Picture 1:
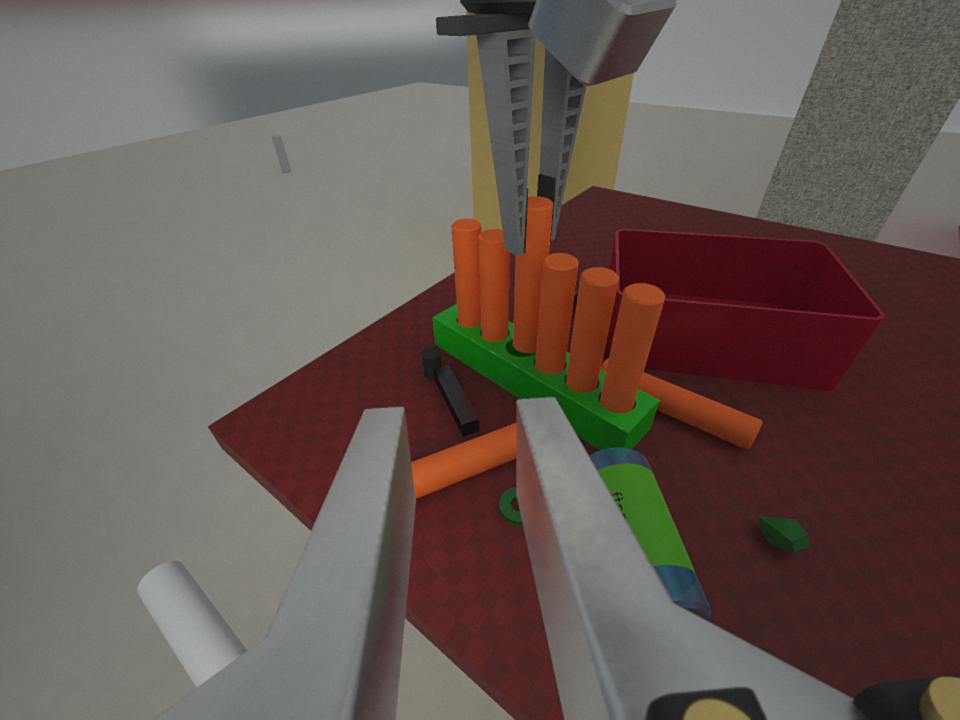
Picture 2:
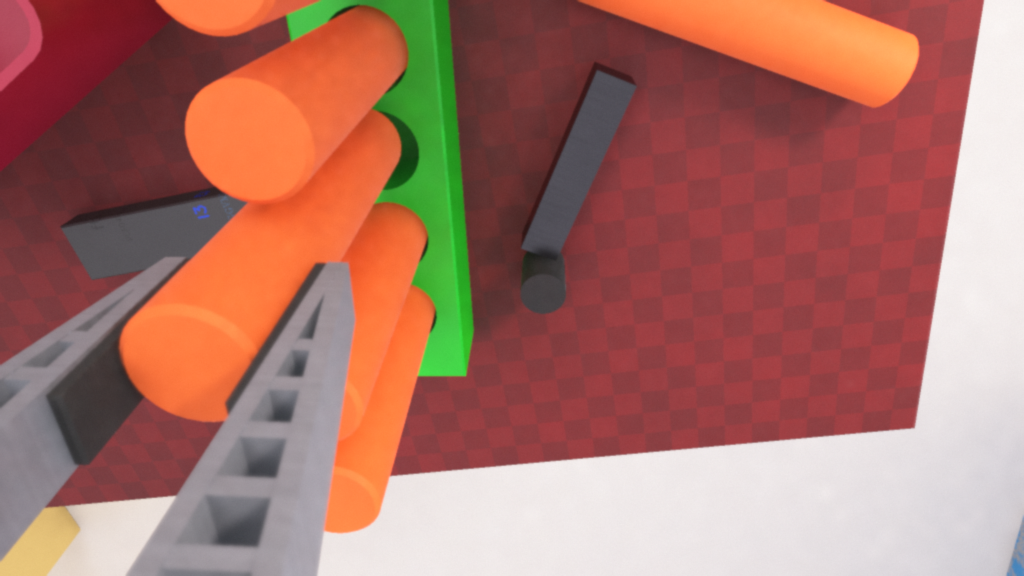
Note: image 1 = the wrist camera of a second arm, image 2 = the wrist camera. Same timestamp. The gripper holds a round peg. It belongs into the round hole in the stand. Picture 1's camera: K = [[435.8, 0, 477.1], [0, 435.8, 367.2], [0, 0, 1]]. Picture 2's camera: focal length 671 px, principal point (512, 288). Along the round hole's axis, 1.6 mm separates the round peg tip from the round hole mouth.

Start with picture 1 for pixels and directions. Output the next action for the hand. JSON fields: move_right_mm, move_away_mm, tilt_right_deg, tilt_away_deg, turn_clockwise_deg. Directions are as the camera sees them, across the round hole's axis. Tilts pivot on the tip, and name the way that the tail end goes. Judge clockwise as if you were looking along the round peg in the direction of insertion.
{"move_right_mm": -4.4, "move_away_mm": -0.7, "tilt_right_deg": 0, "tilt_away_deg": 0, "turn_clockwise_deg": 0}
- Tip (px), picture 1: (527, 345)
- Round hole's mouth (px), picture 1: (521, 347)
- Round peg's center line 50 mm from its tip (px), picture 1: (530, 287)
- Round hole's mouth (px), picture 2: (378, 151)
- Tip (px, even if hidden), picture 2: (364, 143)
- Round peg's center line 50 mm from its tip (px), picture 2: (311, 212)
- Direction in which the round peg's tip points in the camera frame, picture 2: [0.04, -0.49, 0.87]
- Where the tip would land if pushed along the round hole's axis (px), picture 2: (365, 141)
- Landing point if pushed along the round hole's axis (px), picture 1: (527, 346)
